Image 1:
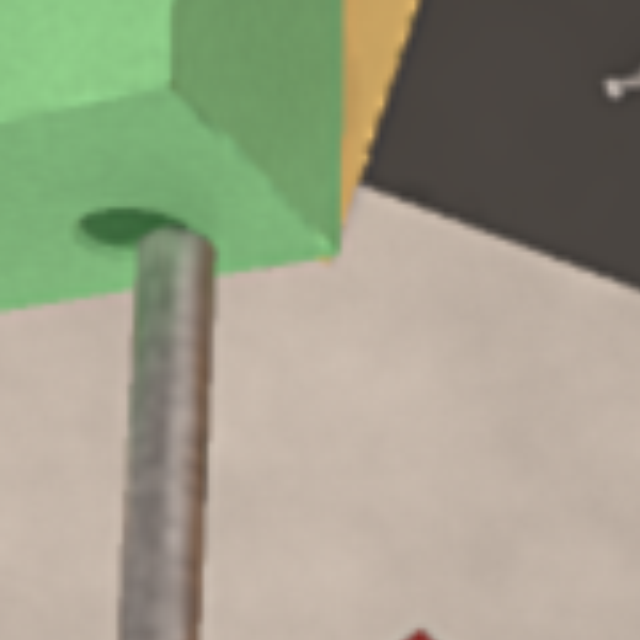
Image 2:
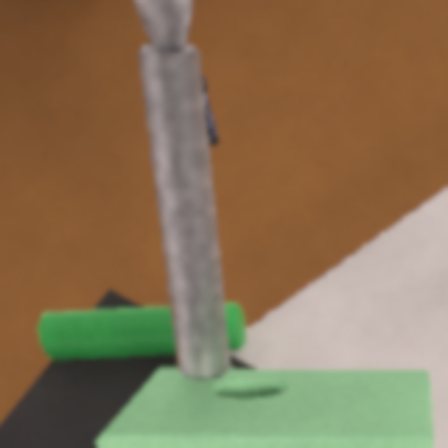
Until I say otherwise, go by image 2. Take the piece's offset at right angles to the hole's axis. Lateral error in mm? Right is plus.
-4.3 mm

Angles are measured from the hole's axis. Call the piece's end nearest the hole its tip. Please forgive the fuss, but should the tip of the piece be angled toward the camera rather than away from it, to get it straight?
Yes

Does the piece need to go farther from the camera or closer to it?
Farther from the camera, by 0.8 mm.
